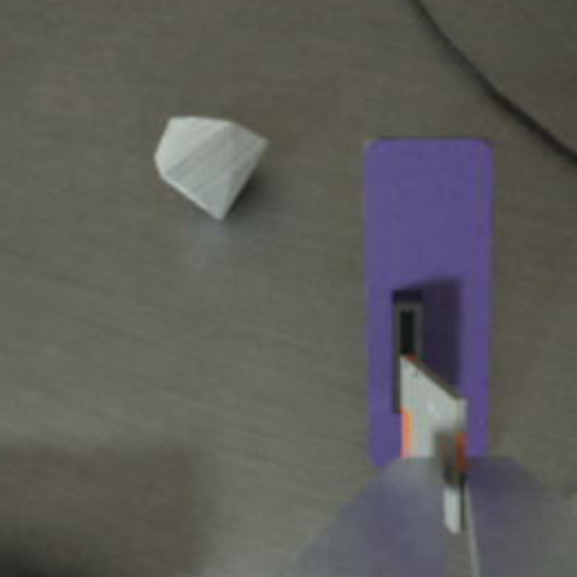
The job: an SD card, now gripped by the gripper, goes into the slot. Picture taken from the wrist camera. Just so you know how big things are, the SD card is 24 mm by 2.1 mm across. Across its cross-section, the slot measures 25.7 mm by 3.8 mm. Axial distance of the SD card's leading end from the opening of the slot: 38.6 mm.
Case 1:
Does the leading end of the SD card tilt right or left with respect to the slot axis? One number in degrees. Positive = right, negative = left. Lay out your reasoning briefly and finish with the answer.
Leading end at (406, 412)
30 mm back along its center line: (455, 464)
If it were straight, that would be at (405, 479)
The difference has a component of 50.3 px right
At about 6.03 px/mm, that's 50.3 / 6.03 = 8.3 mm
Its back end leans asin(8.3 / 30) = 16° that way, so its leading end points left
=> -16
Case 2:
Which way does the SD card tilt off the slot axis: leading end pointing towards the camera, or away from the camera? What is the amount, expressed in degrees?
5° away
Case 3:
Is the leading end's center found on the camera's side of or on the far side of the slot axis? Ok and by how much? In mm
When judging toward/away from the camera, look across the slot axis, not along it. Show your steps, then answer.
Leading end at (406, 412), slot at (407, 359)
Gap along the axis ≈ 38.6 mm
Pushed straight in, it lands at (407, 354)
Its miss has a component of 5.6 px towards the camera
Scale that way ≈ 3.76 px/mm
Offset = 5.6 / 3.76 = 1.5 mm
=> 1.5 mm to the camera's side
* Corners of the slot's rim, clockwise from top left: (399, 310), (414, 310), (414, 406), (400, 406)
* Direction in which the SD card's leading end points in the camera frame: [-0.27, -0.06, 0.96]
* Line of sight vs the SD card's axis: 24°
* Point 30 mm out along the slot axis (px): (406, 403)
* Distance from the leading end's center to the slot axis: 1.5 mm
